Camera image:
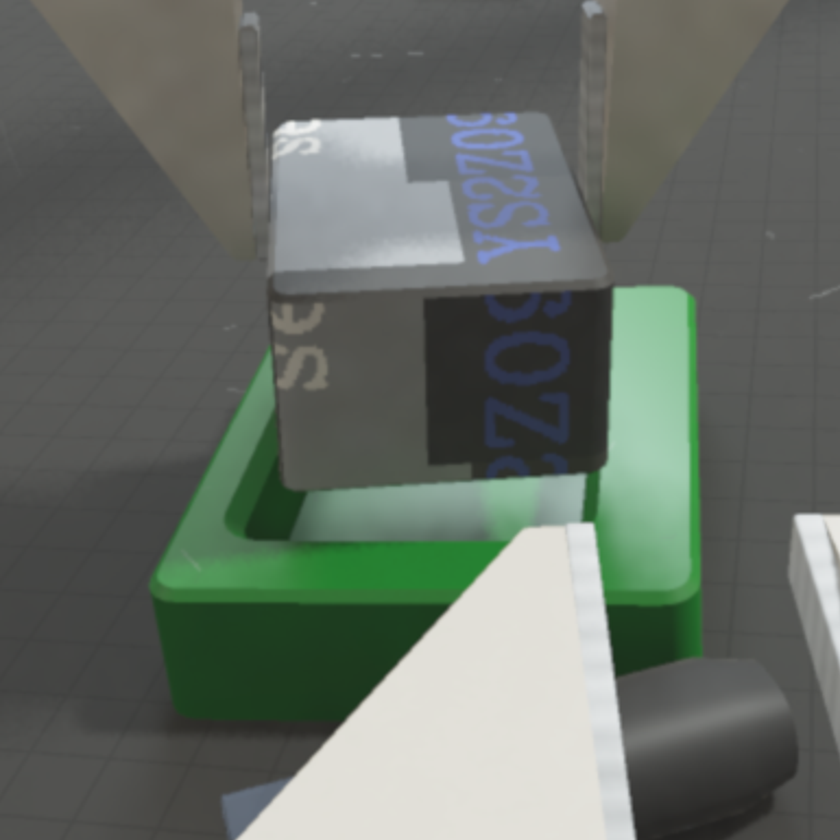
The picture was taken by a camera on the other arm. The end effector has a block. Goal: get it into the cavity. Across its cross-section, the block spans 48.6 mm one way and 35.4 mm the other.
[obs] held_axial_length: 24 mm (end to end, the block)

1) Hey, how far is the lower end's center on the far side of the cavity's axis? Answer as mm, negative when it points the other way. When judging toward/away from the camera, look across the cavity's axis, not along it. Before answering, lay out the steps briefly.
Lower end at (431, 372), cavity at (436, 411)
Gap along the axis ≈ 5.8 mm
Pushed straight in, it lands at (435, 414)
Its miss has a component of 2.0 px toward the camera
Scale that way ≈ 4.06 px/mm
Offset = 2.0 / 4.06 = 0.5 mm
Final answer: -0.5
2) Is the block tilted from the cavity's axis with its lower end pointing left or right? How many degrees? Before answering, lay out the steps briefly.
Lower end at (431, 372)
20 mm back along its center line: (428, 221)
If it were straight, that would be at (415, 219)
The difference has a component of 11.8 px right
At about 8.72 px/mm, that's 11.8 / 8.72 = 1.4 mm
Its rear end leans asin(1.4 / 20) = 4° that way, so its lower end points left
Final answer: 4° left
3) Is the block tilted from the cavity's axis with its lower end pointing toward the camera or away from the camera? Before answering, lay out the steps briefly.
If it were straight, the block would be seen about 62° from end-on
It's seen about 60° from end-on
Its rear end leans 62 - 60 = 2° toward the camera, so its lower end points away from the camera
Final answer: Away
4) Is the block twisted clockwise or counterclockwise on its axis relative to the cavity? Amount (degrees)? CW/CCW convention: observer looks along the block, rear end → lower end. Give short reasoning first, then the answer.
Across its lower end, its midline runs from (290, 380) to (570, 364)
Matched to the cavity, that would run from (293, 364) to (572, 379)
So it's rolled about 12° counterclockwise
Final answer: 12° counterclockwise
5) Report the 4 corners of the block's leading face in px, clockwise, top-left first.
(291, 289), (544, 276), (603, 473), (287, 493)
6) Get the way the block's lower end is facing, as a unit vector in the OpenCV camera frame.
[0.00, 0.90, 0.45]
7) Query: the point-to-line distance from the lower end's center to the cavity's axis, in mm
0.5
